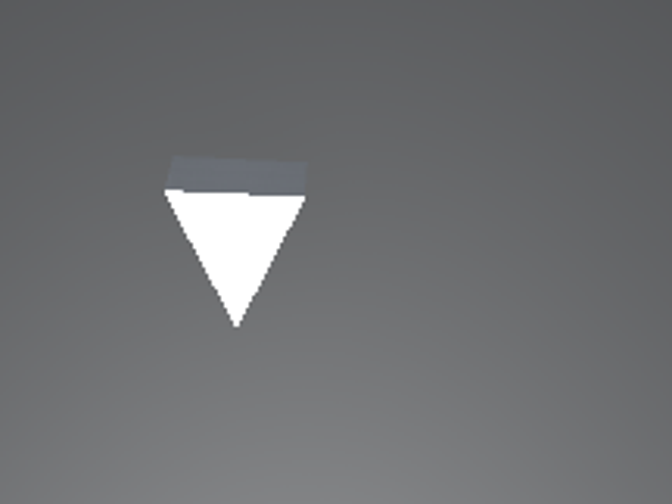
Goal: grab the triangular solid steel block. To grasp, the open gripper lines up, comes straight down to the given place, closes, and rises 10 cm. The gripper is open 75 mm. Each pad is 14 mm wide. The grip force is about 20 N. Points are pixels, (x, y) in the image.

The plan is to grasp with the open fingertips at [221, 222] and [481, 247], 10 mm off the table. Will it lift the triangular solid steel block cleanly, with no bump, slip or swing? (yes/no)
no
